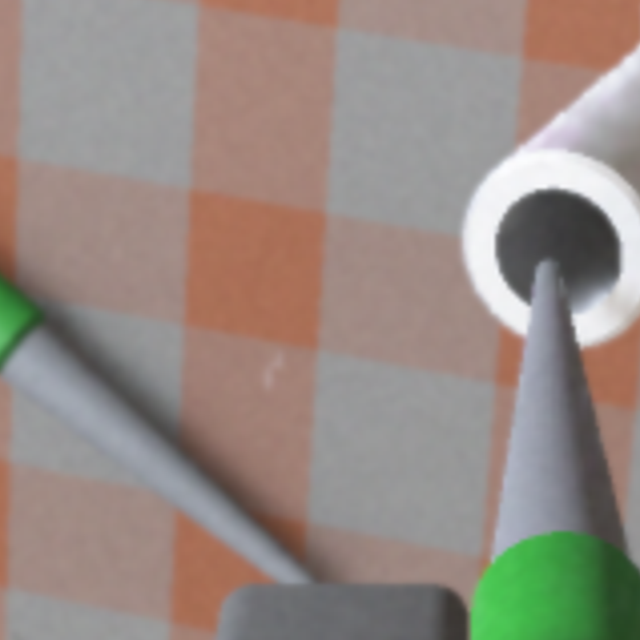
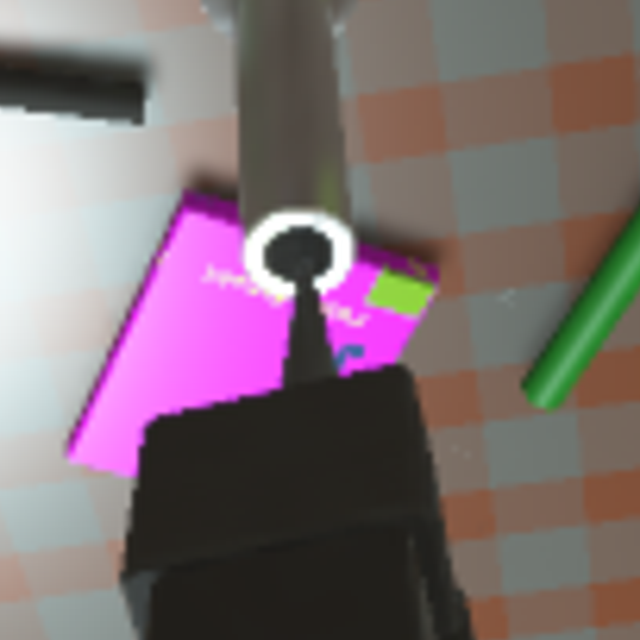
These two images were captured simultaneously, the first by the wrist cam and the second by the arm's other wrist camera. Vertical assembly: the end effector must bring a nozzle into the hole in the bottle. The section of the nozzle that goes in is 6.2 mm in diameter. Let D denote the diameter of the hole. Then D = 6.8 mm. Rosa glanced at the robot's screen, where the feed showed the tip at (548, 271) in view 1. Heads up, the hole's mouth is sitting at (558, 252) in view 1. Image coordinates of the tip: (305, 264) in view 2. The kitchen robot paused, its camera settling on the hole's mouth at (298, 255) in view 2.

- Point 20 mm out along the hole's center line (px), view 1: (430, 376)
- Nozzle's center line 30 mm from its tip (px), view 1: (558, 515)
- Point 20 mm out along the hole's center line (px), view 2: (308, 403)
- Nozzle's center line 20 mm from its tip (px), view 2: (309, 350)
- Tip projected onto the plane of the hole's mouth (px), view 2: (304, 254)
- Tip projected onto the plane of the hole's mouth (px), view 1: (557, 263)

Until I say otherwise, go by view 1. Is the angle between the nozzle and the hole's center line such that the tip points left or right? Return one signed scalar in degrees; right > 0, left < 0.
-18

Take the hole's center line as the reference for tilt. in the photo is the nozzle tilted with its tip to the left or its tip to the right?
left

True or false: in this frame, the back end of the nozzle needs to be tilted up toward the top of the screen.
True

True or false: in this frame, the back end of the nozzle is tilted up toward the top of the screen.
False

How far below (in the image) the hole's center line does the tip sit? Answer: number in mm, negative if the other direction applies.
+0.6
